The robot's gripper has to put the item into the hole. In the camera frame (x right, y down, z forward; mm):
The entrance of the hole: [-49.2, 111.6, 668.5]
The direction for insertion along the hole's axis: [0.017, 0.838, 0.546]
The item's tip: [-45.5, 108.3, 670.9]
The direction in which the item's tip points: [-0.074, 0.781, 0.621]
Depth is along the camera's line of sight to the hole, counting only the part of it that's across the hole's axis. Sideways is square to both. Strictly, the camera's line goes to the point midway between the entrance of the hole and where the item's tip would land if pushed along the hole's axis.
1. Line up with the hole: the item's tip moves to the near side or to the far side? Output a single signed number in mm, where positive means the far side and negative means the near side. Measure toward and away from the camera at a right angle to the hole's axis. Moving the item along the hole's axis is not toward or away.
-3.3
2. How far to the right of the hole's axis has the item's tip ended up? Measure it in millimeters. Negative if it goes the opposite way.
4.1
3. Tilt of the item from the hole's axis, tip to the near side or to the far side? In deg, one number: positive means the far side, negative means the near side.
6
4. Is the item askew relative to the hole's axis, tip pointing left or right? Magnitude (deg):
5° left
